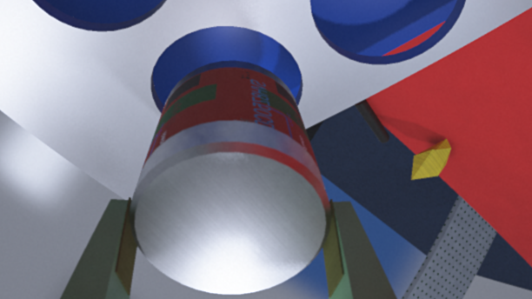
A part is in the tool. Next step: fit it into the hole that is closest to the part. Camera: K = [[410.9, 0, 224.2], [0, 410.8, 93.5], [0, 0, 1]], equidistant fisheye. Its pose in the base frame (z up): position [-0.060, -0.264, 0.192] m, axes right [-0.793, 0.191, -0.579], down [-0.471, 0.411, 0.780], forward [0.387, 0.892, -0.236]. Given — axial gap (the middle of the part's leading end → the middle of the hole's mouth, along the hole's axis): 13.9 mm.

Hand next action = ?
Tilt the part's tail end 18.0° farther from the camera, pivoting on its leading end. Shift the part 7 mm closer to the camera. Then push it straight in.
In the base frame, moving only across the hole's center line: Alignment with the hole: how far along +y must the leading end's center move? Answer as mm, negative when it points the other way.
-7
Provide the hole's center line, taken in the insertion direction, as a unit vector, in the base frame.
[0.59, 0.41, -0.70]
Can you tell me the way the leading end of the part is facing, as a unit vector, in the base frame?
[0.53, 0.66, -0.53]
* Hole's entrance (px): (226, 91)
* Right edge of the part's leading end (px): (294, 125)
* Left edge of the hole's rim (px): (151, 90)
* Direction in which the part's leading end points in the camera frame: [0.02, -0.39, 0.92]
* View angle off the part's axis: 27.1°
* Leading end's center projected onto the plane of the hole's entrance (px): (231, 102)
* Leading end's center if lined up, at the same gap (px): (226, 112)
